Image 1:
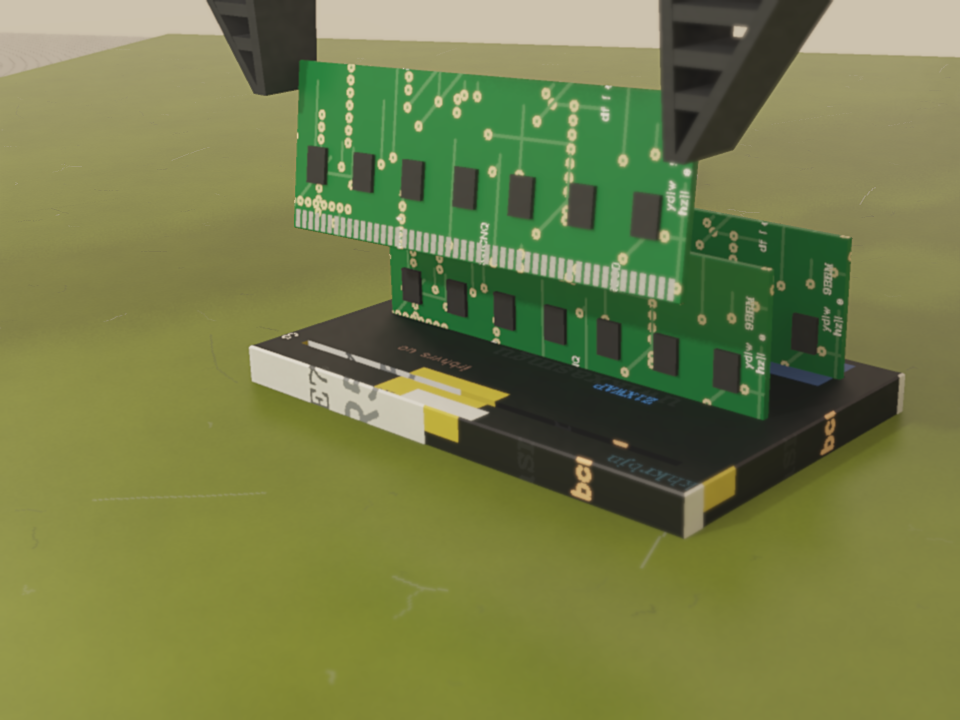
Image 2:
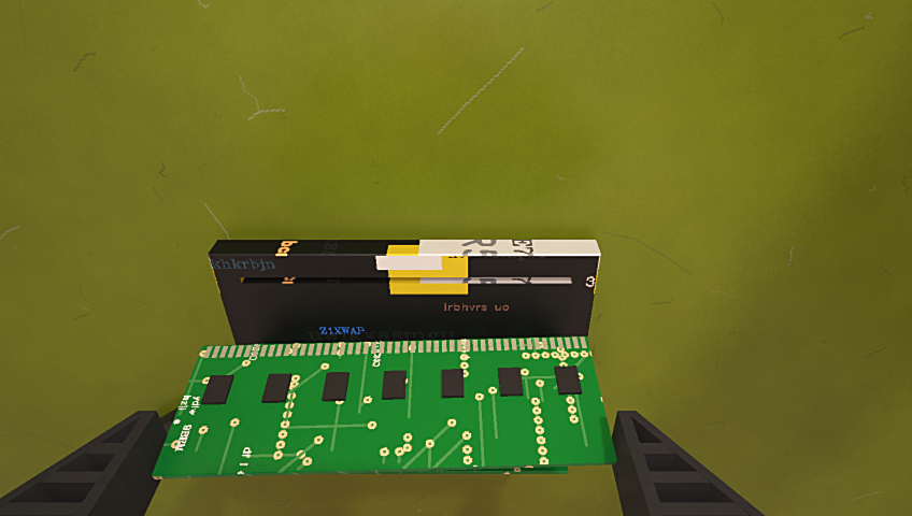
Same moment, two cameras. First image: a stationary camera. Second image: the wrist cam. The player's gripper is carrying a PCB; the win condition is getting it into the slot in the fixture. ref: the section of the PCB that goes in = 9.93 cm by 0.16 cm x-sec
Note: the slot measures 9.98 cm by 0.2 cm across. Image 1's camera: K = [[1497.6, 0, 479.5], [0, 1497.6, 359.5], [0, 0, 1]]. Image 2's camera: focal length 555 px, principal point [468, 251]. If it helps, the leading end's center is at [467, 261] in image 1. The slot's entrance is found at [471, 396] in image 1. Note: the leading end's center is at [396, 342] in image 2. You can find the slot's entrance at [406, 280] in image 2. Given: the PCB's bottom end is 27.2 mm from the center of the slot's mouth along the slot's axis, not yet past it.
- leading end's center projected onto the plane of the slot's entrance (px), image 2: [406, 280]
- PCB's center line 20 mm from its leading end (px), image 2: [391, 410]
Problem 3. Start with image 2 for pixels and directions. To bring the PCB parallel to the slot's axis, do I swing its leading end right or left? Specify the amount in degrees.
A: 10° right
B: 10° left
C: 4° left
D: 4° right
D
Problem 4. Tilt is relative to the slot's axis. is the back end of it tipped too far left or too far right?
right
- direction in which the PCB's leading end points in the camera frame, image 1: [-0.06, 0.98, 0.21]
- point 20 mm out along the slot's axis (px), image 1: [468, 298]
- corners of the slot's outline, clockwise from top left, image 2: [247, 277], [565, 277], [564, 283], [249, 283]
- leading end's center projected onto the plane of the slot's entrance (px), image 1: [471, 396]
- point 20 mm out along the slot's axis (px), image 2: [399, 324]
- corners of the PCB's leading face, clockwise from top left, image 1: [301, 229], [307, 228], [672, 301], [667, 302]
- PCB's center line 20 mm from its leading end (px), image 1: [473, 154]
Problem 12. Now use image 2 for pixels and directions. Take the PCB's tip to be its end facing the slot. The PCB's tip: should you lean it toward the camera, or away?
away
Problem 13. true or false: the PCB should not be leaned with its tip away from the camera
false
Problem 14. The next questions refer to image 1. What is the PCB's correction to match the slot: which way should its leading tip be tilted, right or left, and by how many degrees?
Right, 5 degrees
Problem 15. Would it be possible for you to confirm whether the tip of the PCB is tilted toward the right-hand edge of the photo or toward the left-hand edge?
It is tilted toward the left-hand edge.
